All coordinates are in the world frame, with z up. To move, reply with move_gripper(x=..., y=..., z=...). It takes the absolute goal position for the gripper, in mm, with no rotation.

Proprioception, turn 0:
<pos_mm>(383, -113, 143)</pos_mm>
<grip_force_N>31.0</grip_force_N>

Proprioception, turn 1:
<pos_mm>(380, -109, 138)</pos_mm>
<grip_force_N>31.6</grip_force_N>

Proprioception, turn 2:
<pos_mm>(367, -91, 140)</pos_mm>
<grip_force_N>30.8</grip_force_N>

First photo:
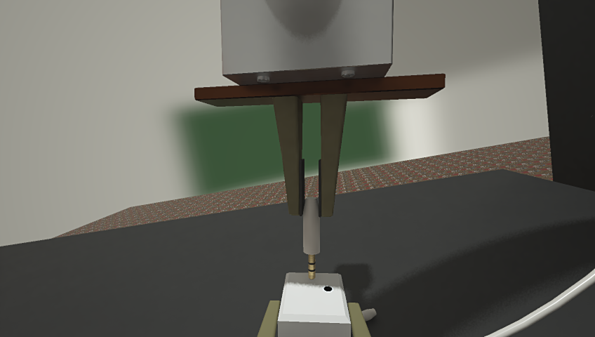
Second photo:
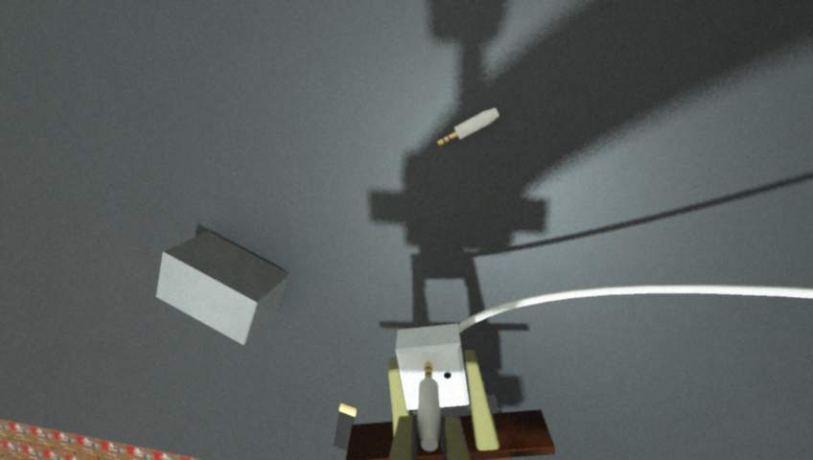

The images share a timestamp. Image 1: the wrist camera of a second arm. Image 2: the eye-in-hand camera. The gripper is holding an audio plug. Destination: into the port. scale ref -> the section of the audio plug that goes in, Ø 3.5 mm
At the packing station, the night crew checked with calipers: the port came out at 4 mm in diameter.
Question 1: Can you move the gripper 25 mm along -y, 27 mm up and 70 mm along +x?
move_gripper(x=437, y=-116, z=167)
